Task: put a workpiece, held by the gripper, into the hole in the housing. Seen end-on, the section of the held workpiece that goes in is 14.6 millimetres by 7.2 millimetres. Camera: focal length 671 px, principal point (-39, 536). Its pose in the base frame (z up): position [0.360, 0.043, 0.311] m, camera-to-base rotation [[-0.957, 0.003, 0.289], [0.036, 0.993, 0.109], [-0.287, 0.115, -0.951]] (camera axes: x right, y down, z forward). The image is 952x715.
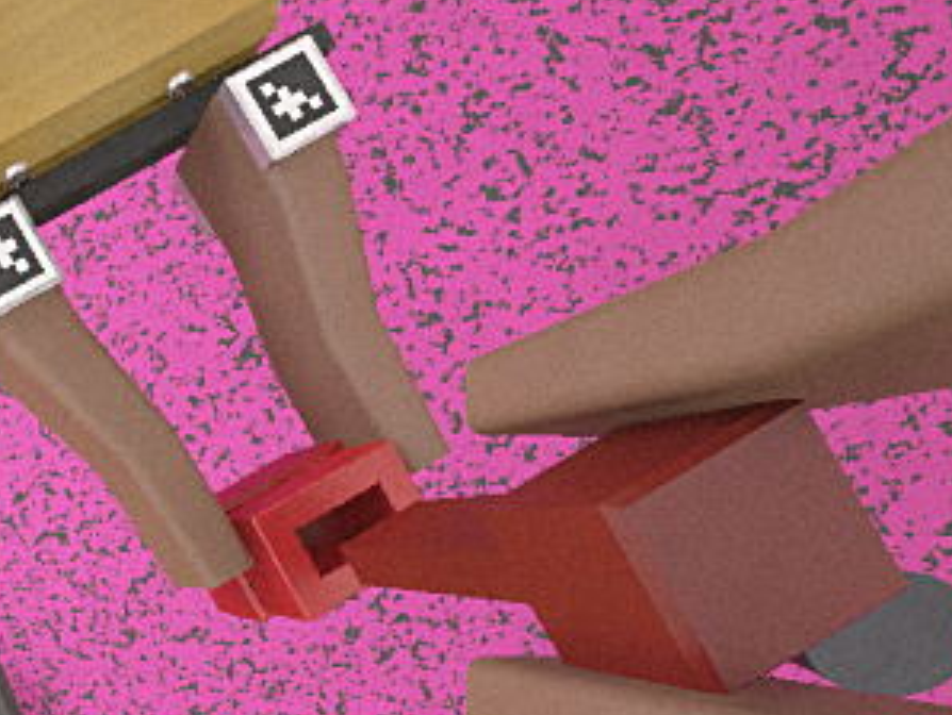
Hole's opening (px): (351, 530)
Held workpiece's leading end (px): (389, 542)
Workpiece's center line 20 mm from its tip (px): (491, 543)
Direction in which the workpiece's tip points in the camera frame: [-0.02, 0.00, 1.00]
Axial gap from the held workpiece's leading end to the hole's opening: 7 mm
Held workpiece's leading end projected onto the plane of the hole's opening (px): (362, 542)
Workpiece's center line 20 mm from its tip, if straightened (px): (491, 543)
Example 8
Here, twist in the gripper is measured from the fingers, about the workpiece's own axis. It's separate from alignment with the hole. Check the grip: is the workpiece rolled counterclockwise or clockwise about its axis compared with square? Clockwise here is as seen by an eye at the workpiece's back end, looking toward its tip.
Counterclockwise
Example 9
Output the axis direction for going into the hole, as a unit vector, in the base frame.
[0.32, 0.11, -0.94]
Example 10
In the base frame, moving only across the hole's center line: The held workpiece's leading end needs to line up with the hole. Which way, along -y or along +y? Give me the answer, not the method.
-y
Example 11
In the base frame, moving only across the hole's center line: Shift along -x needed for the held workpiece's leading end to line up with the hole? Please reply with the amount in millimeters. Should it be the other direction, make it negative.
-2
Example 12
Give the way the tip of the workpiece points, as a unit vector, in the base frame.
[0.31, 0.11, -0.94]
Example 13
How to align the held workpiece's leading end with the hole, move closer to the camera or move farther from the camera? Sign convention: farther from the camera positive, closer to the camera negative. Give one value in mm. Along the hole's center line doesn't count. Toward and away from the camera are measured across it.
-2
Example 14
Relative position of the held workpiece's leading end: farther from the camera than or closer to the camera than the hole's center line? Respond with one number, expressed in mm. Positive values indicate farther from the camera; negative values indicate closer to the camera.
2
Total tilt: 0°
